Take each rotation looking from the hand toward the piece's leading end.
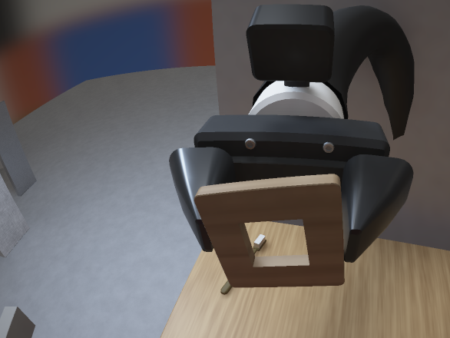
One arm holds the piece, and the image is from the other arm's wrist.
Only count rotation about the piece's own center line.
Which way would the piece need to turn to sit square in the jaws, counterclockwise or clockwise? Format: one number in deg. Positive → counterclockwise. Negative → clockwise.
9
